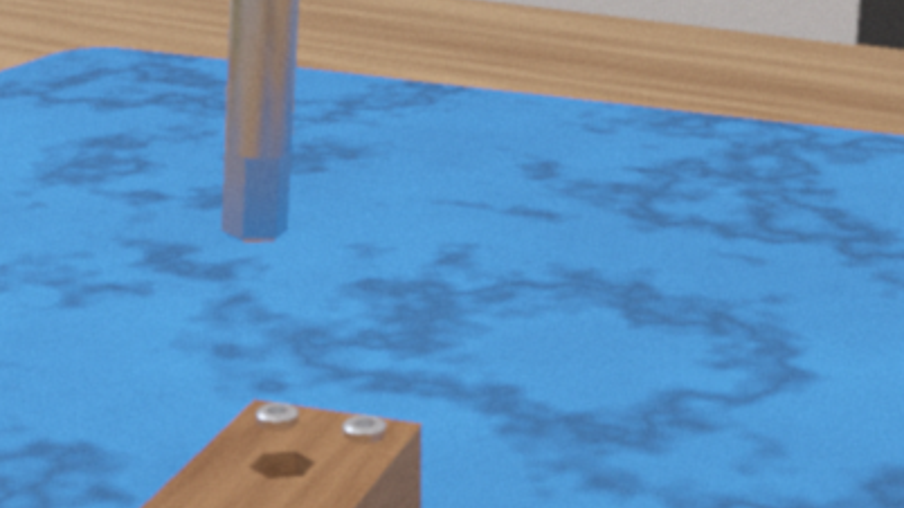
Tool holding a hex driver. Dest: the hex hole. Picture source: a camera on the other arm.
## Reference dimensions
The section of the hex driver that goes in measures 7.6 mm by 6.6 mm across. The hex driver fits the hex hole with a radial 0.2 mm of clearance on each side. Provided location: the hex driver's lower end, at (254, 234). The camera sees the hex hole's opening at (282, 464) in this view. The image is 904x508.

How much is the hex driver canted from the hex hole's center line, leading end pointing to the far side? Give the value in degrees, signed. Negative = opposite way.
0.3
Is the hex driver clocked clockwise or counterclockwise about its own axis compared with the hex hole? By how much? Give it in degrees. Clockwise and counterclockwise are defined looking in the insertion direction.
1.9° counterclockwise
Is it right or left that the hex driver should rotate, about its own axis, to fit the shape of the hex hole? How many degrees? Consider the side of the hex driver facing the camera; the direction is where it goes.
1.9° left
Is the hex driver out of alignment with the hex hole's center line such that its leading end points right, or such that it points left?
Left
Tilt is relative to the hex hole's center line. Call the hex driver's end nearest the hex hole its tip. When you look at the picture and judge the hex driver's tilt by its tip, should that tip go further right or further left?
The tip should go further right.
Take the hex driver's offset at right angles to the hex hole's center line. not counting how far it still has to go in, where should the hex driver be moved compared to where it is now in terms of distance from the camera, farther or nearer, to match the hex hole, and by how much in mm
nearer, 1.7 mm
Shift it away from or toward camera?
Toward
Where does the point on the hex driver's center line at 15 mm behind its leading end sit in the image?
(260, 106)
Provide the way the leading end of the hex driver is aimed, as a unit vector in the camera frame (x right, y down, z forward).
[-0.06, 0.96, 0.29]
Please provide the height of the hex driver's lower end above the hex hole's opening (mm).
27.9
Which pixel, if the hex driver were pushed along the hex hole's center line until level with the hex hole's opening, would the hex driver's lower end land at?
(260, 458)
